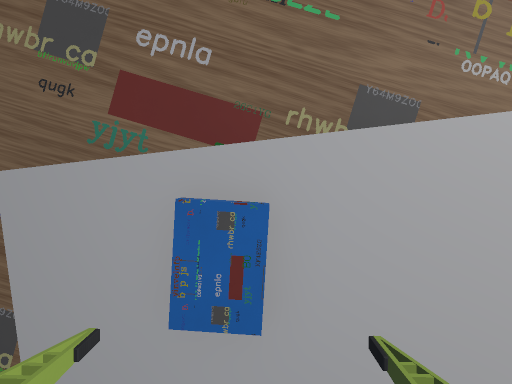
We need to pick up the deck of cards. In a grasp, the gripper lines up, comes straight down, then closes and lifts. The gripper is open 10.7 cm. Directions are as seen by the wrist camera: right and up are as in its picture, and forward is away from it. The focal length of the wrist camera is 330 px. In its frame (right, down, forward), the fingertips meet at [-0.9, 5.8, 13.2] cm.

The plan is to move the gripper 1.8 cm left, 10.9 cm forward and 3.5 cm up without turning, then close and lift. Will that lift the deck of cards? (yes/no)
yes

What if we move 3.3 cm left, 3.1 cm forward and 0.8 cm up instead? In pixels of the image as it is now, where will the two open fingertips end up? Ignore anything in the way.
[63, 291] and [280, 297]

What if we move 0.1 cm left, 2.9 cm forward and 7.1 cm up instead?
[126, 163] and [345, 168]
